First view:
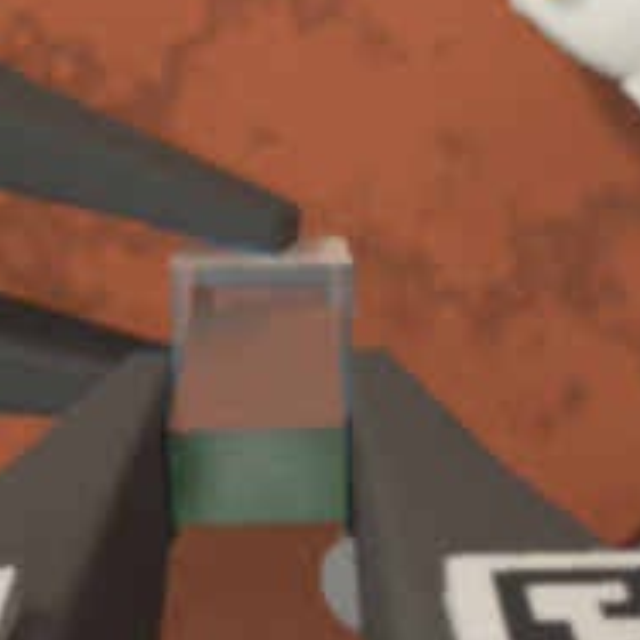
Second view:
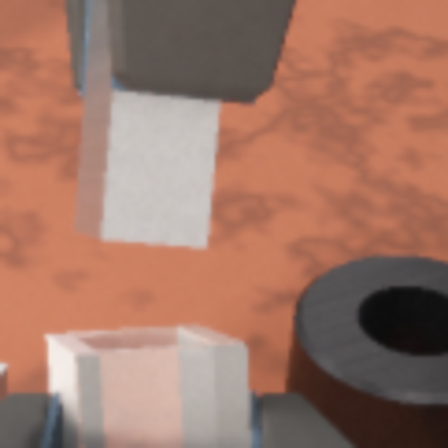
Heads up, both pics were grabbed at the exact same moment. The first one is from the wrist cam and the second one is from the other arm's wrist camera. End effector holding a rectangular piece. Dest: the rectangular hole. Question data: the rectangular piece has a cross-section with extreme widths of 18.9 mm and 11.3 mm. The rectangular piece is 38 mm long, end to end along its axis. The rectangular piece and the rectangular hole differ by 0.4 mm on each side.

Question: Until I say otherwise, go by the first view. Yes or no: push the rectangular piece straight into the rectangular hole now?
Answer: No. Swing the rectangular piece's tail end 8 deg up in the image, pivoting on its leading end. Then guide it straight in.
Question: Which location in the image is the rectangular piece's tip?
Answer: (263, 348)
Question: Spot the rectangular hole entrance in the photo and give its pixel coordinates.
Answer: (262, 328)
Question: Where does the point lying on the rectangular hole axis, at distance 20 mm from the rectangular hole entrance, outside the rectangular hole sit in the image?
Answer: (263, 362)
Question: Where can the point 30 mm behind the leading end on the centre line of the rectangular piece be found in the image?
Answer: (259, 444)
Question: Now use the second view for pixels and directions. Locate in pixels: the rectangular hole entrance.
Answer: (140, 338)
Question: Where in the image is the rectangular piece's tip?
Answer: (137, 239)
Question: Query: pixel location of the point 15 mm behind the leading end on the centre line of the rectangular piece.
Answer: (148, 102)
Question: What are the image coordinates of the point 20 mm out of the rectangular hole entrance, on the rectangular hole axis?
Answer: (130, 157)
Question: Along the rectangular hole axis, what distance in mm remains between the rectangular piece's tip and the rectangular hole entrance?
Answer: 11 mm
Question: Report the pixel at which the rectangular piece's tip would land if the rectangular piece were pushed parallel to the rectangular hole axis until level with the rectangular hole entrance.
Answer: (142, 338)
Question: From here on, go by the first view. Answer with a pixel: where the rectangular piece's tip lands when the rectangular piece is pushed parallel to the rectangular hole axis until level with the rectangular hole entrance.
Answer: (262, 330)
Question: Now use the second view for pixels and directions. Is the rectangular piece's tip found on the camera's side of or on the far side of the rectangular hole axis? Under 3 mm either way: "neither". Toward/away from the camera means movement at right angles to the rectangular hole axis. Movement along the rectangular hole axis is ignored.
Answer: neither
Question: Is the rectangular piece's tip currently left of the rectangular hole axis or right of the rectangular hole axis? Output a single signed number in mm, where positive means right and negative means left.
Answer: 0
